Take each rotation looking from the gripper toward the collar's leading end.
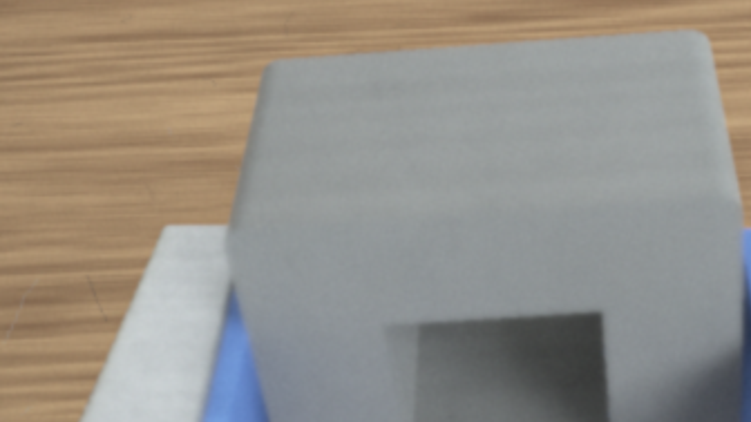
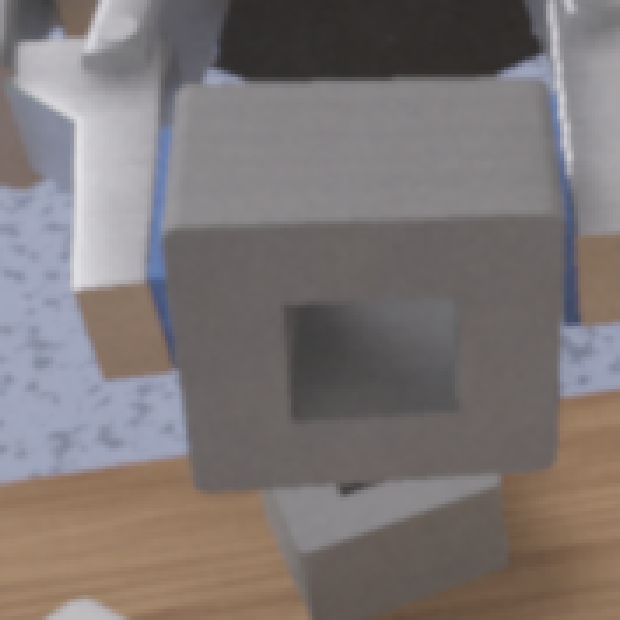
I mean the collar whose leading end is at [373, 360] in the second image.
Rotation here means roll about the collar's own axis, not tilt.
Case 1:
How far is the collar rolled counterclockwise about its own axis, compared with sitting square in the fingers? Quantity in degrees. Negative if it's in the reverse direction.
5
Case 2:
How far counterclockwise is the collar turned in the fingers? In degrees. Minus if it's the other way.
5
